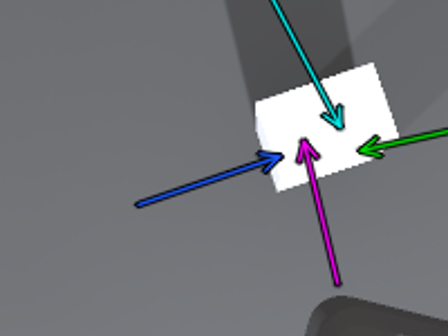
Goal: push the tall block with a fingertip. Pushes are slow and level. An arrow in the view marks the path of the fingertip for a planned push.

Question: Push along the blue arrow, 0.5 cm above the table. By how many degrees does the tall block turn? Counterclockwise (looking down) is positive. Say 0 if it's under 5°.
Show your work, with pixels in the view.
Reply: The push goes from [137, 204] to [279, 156].
In the view, it goes mostly right.
The center of mass is at [320, 133]. Projected to the push's height, it's at [315, 143].
The push's line passes through the center of mass.
Pushing right, through the center of mass, slides it with almost no turn.
Answer: 0
